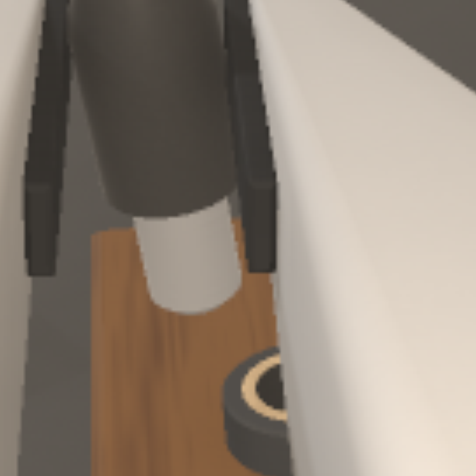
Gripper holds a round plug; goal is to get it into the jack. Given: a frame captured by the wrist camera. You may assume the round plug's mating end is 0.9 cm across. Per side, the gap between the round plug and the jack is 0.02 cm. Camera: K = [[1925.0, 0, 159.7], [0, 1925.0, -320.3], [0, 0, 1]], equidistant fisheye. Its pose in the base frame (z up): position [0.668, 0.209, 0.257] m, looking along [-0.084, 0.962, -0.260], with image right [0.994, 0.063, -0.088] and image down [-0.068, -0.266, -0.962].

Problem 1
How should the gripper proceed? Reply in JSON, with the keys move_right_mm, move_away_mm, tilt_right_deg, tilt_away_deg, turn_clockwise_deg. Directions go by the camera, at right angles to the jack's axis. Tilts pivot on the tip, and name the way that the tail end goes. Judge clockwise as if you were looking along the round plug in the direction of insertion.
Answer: {"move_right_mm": 9.4, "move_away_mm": -0.3, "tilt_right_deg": 5, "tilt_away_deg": 3, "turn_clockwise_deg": 0}
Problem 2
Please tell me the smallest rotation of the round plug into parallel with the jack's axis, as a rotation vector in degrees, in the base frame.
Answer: [-3, 4, 0]
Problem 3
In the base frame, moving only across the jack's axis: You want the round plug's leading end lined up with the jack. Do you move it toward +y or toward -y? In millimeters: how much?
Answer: +y, 0.3 mm
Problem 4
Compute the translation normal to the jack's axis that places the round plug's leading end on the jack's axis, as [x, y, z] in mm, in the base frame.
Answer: [9.4, 0.3, 0.0]
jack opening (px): (302, 385)
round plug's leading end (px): (197, 294)
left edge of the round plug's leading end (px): (165, 299)
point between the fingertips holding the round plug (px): (147, 28)
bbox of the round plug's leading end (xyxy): [165, 275, 229, 314]
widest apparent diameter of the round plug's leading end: 65 px
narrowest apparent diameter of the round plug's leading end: 38 px
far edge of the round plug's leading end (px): (196, 275)
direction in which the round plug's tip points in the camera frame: [0.17, 0.94, 0.31]
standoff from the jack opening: 11.8 mm
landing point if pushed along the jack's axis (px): (207, 391)
